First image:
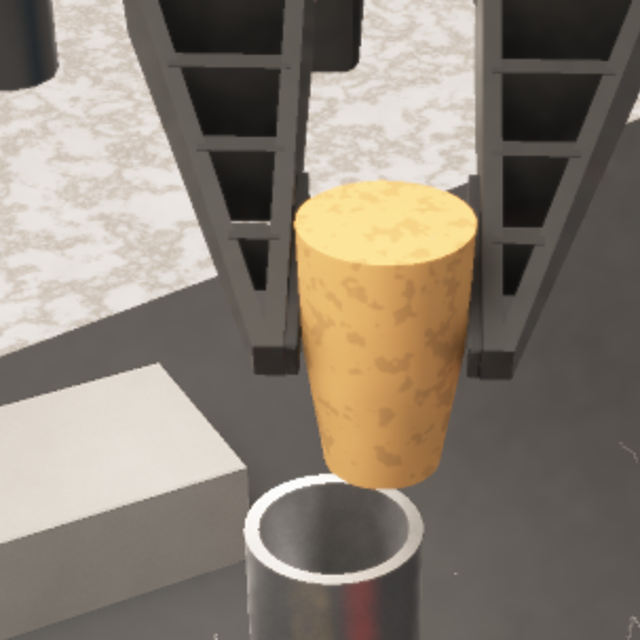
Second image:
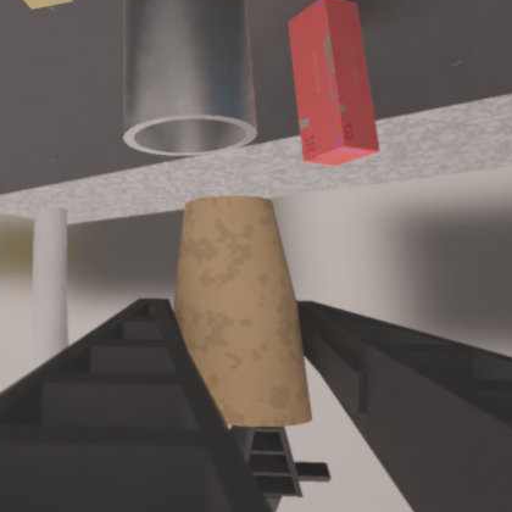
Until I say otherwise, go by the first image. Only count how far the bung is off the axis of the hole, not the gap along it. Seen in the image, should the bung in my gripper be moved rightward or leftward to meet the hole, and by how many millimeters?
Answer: Leftward, 8.3 mm
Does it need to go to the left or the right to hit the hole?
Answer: left
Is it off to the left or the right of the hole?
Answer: right
